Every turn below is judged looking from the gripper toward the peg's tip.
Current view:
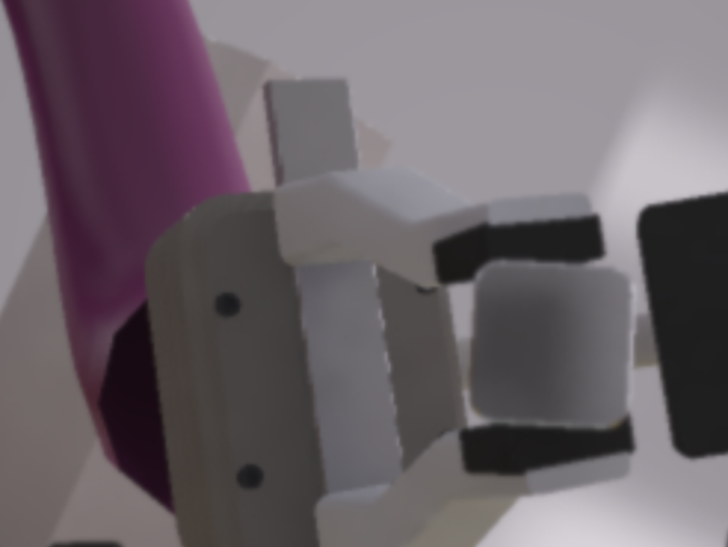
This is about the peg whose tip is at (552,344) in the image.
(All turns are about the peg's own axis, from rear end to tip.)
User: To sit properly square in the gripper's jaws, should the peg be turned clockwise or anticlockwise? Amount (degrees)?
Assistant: Clockwise, 11.2 deg

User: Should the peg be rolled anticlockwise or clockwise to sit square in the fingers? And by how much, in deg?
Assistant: Clockwise, 11.2 deg
